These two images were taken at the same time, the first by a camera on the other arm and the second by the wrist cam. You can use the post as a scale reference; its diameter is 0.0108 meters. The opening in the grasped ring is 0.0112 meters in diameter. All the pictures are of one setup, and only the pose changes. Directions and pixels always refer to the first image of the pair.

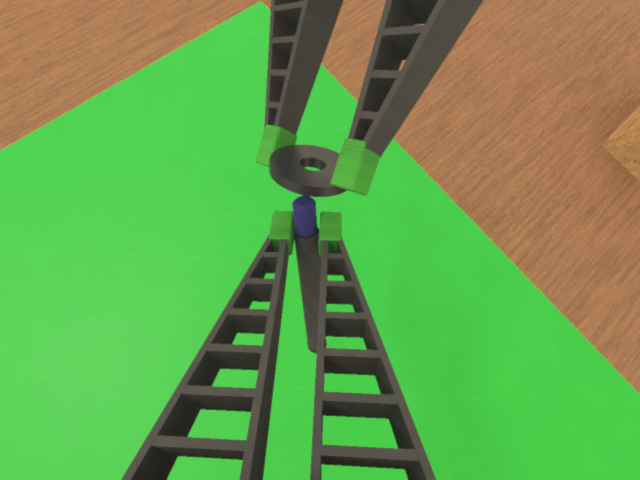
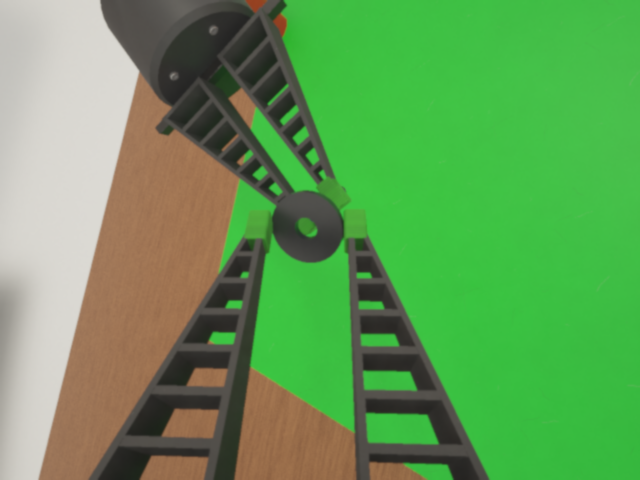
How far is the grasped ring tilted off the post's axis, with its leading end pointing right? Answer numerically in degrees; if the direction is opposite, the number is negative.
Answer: -11
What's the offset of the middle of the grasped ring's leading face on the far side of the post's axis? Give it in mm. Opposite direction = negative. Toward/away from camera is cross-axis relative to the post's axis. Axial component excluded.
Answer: 1.6
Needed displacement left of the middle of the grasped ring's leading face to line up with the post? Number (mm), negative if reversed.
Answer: 4.3
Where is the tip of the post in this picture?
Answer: (303, 200)
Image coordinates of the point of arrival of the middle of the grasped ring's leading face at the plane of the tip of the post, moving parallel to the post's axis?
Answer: (313, 197)
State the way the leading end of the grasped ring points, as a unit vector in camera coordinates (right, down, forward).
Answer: [-0.15, 0.77, 0.62]

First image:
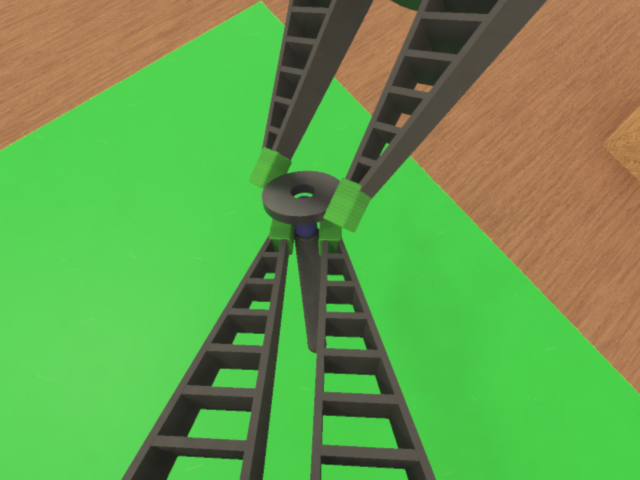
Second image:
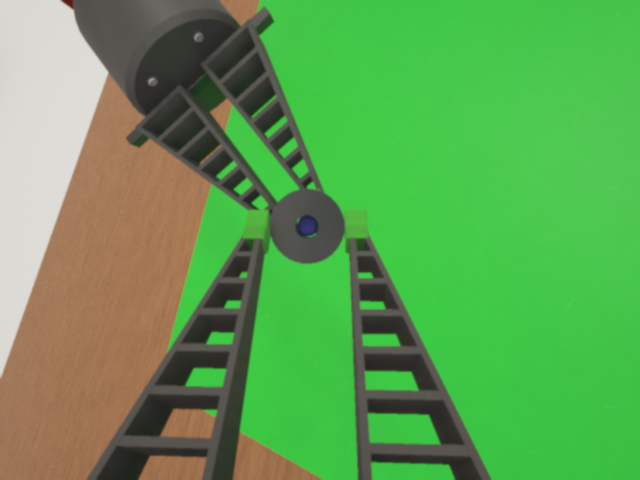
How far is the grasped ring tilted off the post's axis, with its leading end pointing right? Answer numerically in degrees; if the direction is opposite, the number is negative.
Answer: 0
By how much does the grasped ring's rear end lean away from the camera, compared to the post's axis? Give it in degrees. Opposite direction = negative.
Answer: 0
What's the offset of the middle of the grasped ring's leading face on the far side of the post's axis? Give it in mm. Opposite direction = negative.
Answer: 0.0
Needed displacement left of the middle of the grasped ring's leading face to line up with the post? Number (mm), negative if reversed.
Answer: 0.0
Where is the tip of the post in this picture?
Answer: (303, 200)
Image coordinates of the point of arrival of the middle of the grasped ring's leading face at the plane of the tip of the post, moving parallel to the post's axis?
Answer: (303, 200)
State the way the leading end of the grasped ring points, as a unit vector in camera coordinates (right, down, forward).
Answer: [0.05, 0.77, 0.64]

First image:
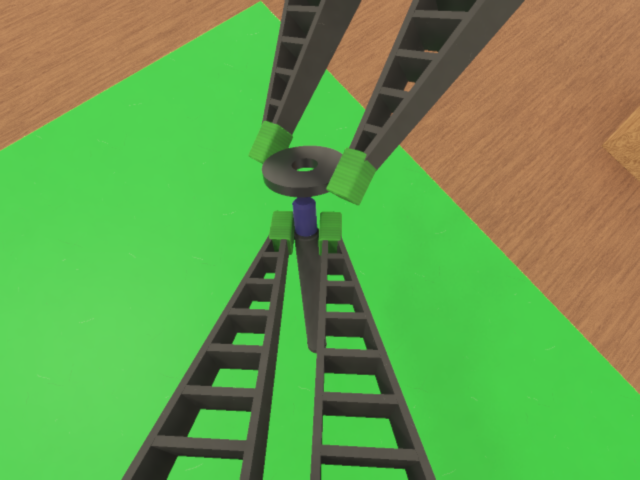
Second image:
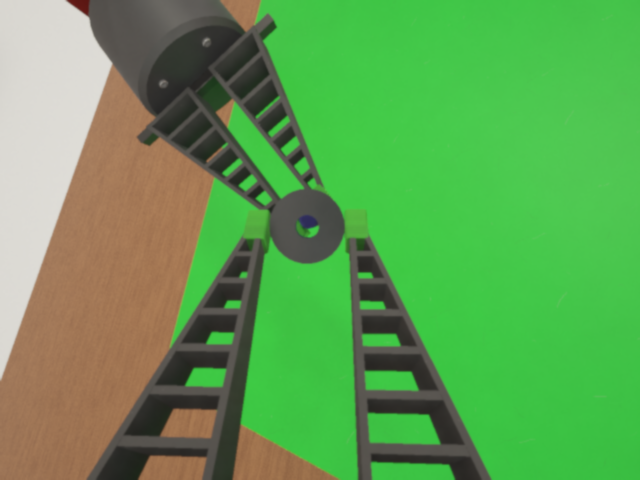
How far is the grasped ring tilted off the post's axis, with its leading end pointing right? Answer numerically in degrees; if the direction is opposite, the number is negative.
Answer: 0
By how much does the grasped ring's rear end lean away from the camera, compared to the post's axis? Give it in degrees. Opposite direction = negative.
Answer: 0
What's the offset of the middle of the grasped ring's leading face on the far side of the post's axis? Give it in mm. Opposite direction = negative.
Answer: 2.1
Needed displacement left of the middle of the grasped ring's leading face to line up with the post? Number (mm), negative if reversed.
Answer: 1.8
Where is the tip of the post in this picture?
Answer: (303, 200)
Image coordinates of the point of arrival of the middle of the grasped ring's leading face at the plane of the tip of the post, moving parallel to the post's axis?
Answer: (307, 197)
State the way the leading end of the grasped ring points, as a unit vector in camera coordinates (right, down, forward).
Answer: [0.05, 0.77, 0.64]

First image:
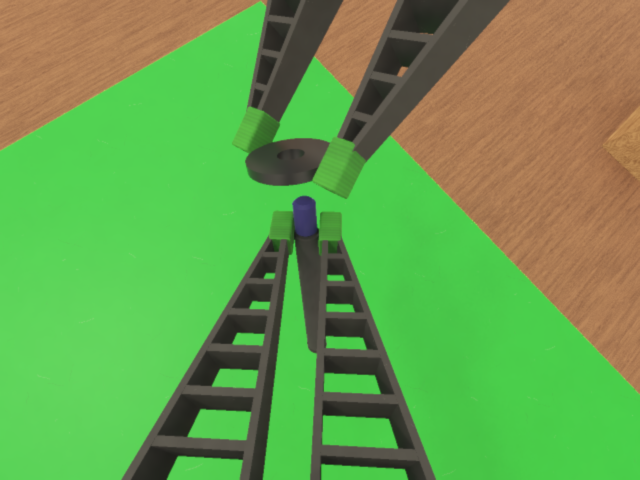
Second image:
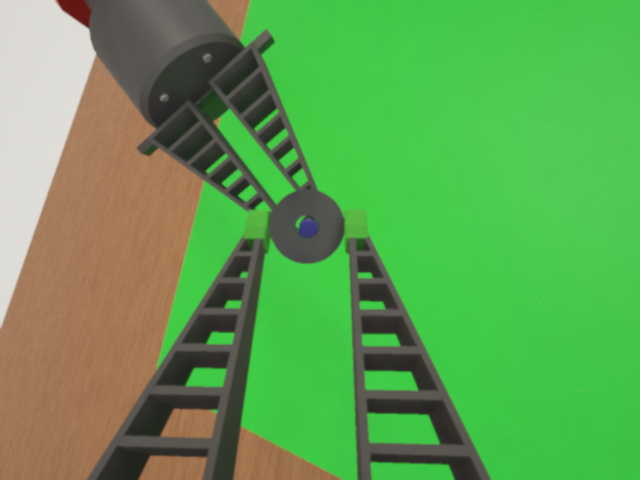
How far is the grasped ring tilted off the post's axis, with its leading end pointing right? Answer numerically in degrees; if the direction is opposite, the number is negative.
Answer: 2
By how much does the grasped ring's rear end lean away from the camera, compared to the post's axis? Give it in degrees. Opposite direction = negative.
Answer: 5
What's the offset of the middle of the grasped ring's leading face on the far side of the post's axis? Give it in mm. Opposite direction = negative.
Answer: -2.4
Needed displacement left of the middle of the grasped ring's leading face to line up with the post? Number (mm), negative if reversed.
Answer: -3.3
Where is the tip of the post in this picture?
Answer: (303, 200)
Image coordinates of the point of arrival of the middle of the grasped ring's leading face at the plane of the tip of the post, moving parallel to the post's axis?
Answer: (296, 204)
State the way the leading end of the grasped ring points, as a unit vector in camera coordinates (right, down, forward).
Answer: [0.10, 0.81, 0.57]
